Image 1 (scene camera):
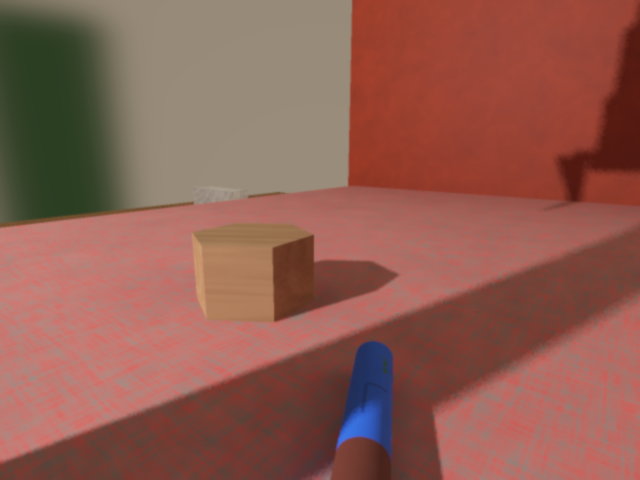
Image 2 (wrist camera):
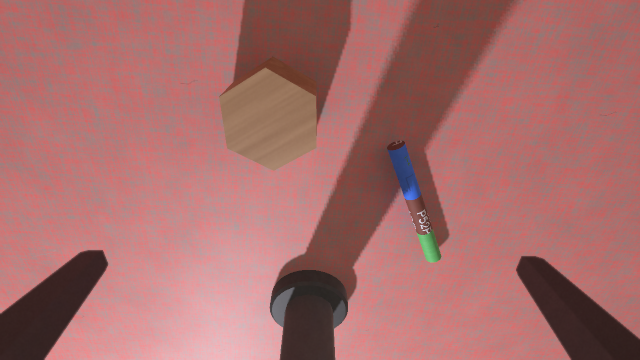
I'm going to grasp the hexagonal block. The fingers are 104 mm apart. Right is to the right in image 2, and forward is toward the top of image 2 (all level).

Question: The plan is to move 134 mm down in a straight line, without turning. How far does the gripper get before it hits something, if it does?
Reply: All the way
